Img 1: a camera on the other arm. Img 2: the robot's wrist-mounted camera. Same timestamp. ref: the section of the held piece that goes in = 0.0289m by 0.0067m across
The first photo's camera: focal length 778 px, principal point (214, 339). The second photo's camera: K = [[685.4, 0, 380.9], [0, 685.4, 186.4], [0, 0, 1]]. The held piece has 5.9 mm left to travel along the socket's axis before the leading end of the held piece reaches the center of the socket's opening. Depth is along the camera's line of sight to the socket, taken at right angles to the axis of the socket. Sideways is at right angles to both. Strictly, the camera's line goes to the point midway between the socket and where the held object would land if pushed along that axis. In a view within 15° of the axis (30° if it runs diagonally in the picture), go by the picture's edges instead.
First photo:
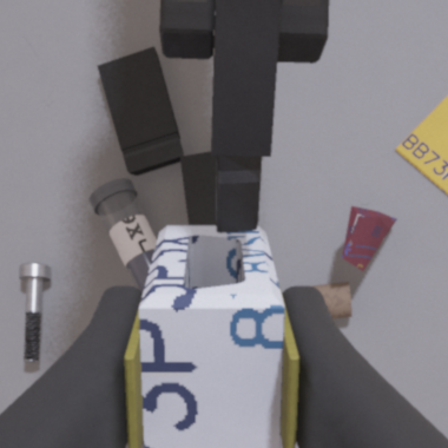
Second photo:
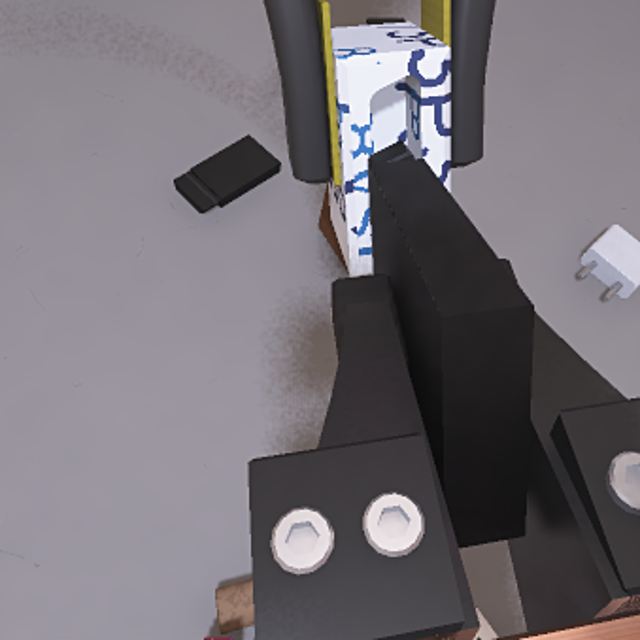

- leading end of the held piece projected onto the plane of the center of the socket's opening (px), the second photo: (380, 202)
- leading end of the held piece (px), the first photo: (235, 212)
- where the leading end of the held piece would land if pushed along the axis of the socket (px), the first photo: (234, 245)
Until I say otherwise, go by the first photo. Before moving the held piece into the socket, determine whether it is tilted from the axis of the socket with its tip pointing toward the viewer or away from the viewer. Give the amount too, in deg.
1° away
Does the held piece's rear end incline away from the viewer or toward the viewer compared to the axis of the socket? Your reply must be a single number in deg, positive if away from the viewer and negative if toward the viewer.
-1
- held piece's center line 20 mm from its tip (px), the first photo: (240, 90)
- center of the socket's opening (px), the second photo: (397, 160)
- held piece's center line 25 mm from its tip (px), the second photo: (417, 281)
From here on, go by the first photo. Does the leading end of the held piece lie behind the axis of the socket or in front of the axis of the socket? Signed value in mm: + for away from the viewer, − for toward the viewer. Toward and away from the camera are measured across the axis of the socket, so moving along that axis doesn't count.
8
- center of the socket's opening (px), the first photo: (214, 258)
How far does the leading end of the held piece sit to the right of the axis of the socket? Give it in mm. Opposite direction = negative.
3
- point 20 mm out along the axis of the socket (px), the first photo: (214, 133)
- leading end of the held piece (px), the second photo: (387, 215)
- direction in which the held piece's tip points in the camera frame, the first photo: [-0.03, 0.92, 0.39]
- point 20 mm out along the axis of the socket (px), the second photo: (425, 202)
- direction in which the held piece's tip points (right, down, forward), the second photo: [-0.17, -0.35, 0.92]
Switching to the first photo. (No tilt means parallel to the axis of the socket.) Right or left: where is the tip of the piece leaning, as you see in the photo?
left
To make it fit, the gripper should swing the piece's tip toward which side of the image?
Right
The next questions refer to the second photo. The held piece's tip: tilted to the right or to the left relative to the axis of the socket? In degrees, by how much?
1° right
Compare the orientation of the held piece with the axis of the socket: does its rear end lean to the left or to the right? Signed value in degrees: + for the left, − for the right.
1
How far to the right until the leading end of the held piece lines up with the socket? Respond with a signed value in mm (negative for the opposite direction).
7
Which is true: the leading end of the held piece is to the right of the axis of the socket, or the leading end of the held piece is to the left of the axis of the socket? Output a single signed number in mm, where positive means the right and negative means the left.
-7
